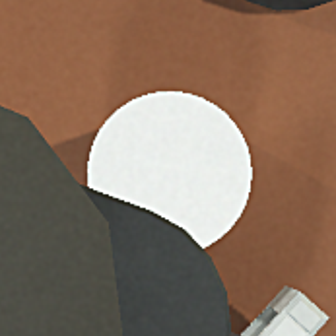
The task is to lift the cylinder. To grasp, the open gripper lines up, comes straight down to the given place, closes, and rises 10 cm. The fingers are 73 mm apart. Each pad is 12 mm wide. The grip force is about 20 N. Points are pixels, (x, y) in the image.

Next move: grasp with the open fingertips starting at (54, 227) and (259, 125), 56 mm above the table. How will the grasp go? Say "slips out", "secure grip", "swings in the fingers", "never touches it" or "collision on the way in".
secure grip
